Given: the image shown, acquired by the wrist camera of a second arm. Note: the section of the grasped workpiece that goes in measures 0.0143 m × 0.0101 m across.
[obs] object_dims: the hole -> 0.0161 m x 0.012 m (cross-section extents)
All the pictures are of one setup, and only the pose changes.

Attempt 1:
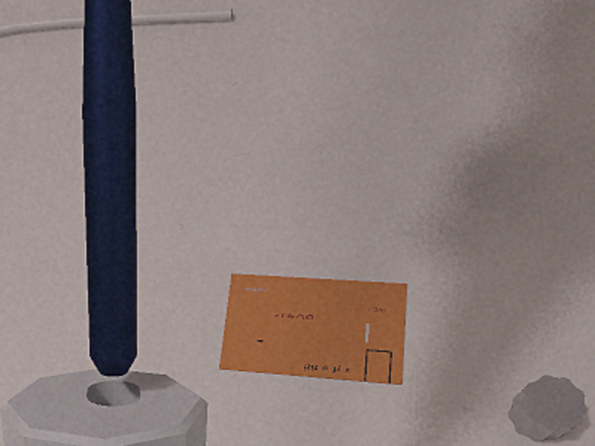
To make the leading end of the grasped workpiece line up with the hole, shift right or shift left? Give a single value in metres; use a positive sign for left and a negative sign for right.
0.0000
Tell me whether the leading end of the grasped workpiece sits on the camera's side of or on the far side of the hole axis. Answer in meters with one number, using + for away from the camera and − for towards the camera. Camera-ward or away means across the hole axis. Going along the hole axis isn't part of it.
0.0000
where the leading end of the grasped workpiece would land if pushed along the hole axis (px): (113,392)
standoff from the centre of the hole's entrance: 0.0053 m

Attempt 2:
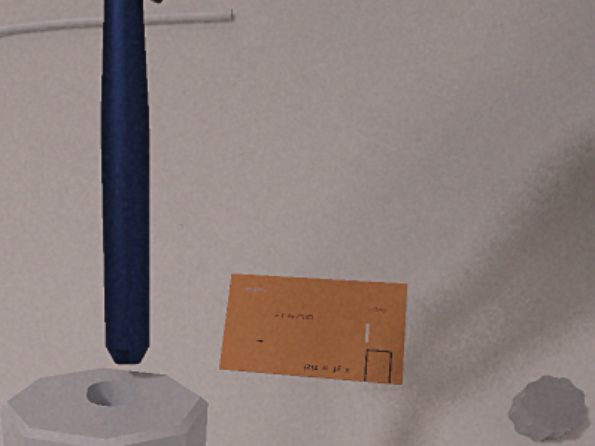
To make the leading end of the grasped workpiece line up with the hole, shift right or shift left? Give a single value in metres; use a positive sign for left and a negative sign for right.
0.0032
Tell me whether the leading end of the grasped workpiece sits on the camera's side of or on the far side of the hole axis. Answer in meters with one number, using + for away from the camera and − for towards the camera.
0.0090
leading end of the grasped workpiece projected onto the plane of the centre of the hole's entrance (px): (127,379)
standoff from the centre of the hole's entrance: 0.0043 m

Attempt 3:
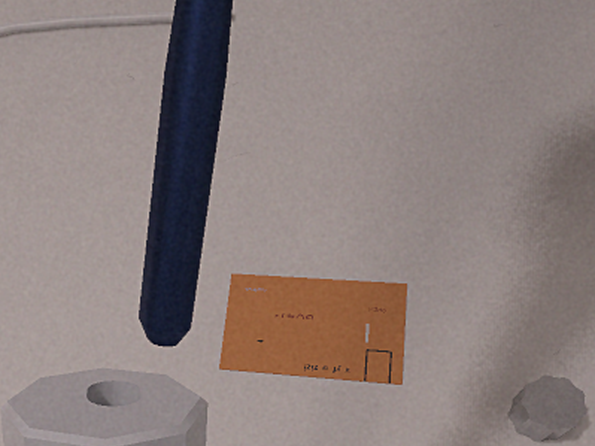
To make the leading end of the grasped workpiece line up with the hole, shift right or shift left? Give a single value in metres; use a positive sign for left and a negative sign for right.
0.0106
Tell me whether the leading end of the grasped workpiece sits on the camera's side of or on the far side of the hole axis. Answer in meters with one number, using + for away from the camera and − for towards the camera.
0.0008
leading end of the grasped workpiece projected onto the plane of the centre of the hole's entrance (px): (161,391)
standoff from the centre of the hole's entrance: 0.0118 m

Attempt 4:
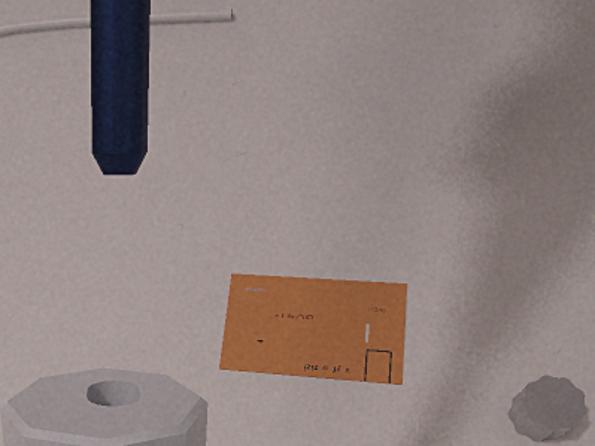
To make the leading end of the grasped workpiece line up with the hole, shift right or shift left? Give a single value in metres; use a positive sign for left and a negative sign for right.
0.0019
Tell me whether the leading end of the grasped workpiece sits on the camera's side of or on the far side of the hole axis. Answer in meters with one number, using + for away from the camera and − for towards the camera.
0.0029
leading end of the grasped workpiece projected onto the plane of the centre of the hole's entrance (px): (122,388)
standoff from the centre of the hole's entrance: 0.0453 m

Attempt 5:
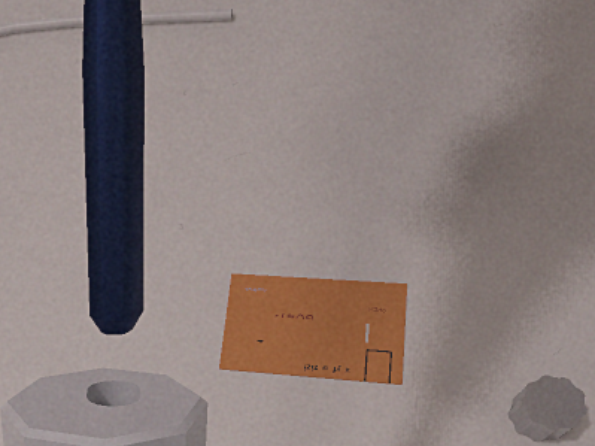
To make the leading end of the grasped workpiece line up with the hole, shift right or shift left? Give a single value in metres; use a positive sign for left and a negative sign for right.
0.0010
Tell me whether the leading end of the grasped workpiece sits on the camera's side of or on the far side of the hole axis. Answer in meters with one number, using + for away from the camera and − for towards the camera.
0.0053
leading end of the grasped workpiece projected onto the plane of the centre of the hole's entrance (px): (117,384)
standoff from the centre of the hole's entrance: 0.0129 m

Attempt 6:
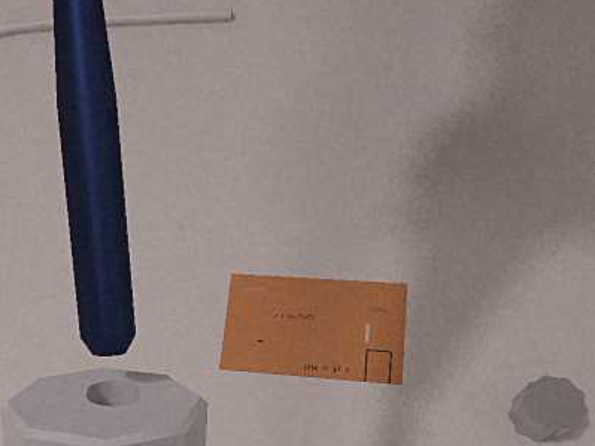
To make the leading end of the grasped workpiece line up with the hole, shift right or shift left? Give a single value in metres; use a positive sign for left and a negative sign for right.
-0.0008
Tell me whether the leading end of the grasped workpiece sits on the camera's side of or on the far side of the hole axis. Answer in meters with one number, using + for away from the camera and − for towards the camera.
0.0017
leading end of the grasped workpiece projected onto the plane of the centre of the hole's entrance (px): (110,390)
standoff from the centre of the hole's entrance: 0.0085 m

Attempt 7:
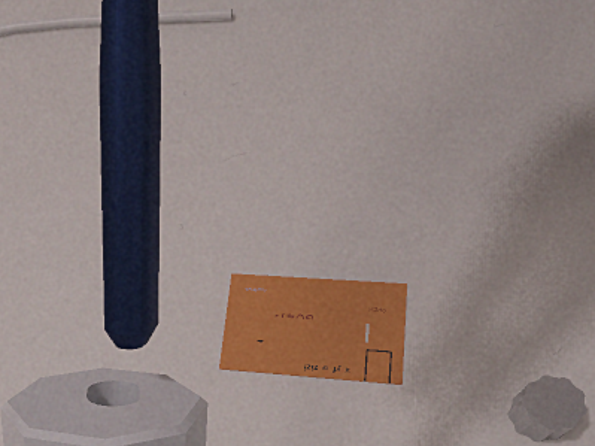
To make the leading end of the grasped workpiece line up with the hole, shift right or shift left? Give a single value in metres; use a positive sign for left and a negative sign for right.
0.0041
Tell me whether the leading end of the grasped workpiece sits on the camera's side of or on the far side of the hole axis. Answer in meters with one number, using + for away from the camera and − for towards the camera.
0.0015
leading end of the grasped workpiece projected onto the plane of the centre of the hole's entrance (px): (131,390)
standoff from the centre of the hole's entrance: 0.0108 m
